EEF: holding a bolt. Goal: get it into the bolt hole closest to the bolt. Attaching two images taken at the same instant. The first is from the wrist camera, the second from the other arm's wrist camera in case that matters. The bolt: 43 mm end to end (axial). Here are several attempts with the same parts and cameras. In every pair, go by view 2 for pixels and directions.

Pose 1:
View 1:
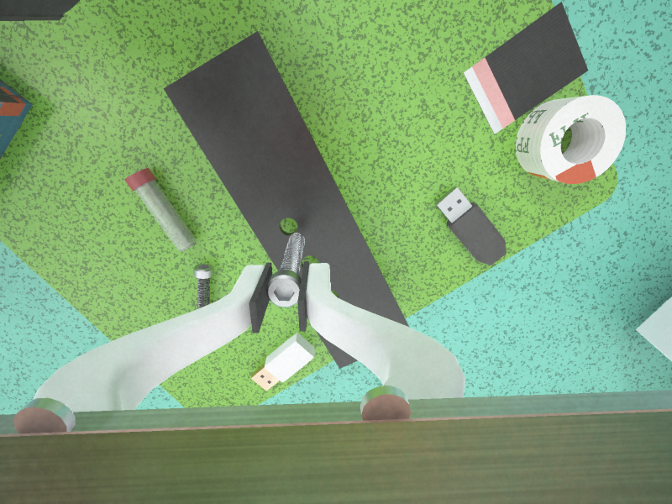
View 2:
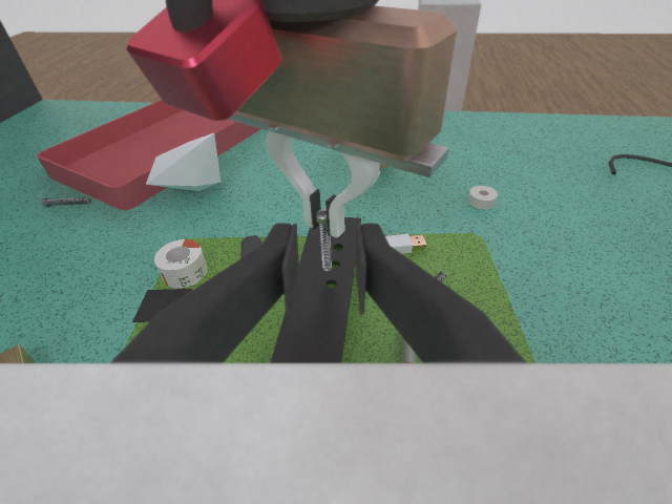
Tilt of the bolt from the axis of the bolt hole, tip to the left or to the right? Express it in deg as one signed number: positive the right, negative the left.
0.0
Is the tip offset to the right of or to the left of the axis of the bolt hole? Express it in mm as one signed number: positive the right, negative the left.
-2
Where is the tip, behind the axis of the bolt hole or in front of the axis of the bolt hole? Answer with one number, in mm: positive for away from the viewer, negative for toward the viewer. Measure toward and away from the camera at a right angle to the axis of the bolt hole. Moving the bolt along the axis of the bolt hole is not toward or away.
4
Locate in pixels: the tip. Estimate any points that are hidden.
(327, 268)
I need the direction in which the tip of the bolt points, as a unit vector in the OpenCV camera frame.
[0.03, 0.74, 0.67]
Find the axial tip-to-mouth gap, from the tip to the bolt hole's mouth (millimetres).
10 mm

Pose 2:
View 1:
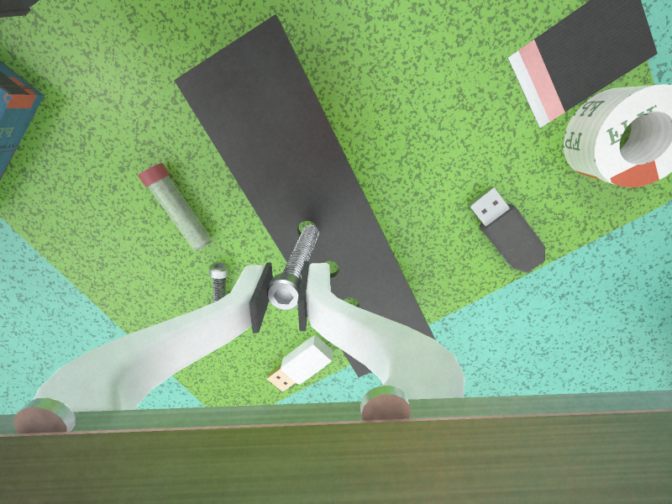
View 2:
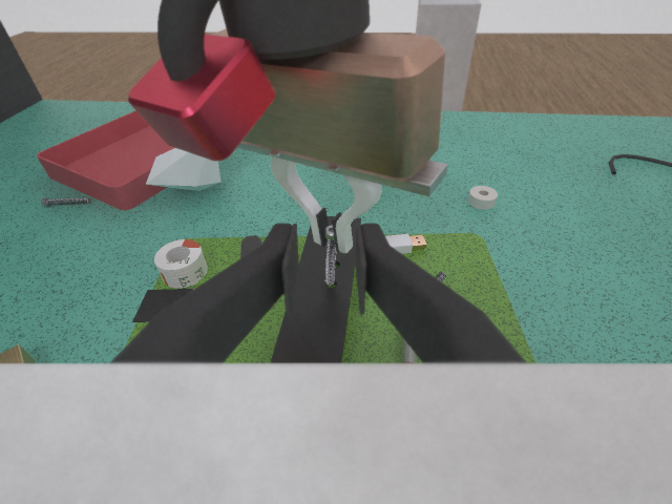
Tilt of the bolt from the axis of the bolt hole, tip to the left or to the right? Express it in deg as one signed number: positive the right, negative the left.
-4.9
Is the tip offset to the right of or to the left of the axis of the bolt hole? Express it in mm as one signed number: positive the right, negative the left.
-1
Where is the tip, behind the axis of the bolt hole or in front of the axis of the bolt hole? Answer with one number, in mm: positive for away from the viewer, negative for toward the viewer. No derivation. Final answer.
1
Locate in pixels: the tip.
(329, 282)
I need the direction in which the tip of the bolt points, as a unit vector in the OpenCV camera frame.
[-0.05, 0.74, 0.67]
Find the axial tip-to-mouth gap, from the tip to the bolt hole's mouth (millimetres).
0 mm

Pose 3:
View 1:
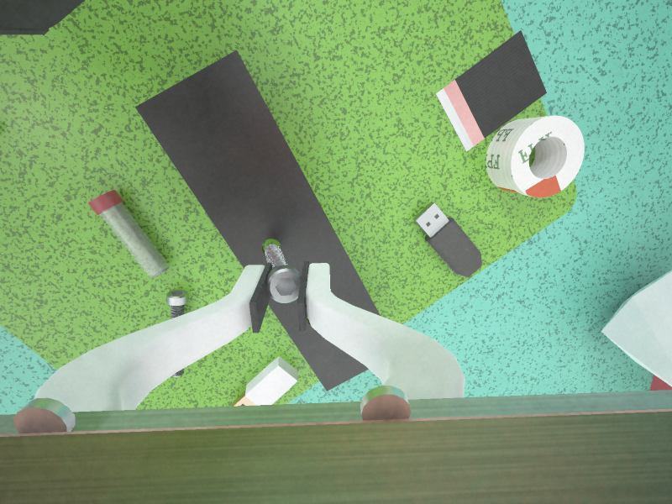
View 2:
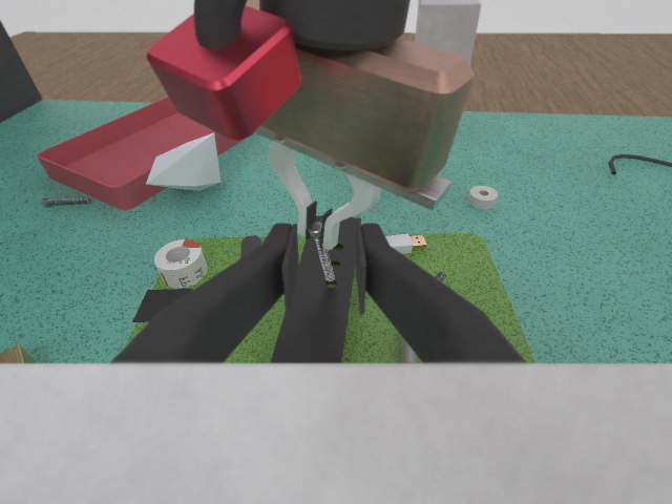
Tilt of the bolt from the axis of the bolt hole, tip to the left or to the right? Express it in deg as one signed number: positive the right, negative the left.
8.3
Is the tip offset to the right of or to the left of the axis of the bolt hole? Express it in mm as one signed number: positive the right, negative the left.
0
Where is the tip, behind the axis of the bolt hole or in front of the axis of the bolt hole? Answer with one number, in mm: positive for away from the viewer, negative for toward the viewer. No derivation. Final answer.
0
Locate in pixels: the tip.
(330, 278)
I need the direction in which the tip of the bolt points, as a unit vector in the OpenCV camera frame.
[0.18, 0.72, 0.67]
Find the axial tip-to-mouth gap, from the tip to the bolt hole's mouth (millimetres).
4 mm
